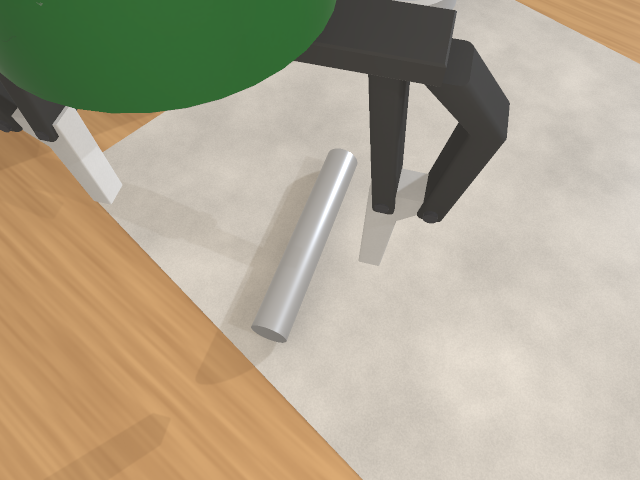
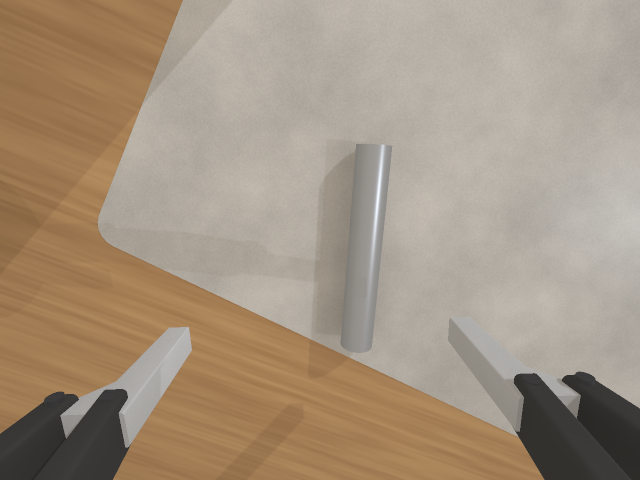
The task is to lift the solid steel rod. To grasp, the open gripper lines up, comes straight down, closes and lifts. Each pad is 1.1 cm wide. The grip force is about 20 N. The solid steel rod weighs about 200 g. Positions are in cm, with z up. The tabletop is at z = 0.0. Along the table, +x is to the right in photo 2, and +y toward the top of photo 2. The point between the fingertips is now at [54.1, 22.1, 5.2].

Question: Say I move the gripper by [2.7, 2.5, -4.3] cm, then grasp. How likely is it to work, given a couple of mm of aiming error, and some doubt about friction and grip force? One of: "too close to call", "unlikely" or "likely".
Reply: too close to call

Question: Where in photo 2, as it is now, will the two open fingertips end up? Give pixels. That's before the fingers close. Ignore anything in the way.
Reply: [268, 253] and [472, 246]

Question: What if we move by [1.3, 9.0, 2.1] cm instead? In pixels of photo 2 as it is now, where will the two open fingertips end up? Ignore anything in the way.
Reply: [181, 96] and [546, 85]

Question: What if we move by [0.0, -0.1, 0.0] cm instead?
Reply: [191, 340] and [449, 331]

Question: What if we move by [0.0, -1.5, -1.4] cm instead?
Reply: [204, 353] and [434, 345]

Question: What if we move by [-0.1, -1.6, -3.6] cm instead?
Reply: [214, 331] and [416, 324]

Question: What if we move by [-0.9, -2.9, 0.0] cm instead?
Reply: [176, 400] and [422, 390]

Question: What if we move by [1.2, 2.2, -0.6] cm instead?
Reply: [219, 284] and [474, 275]
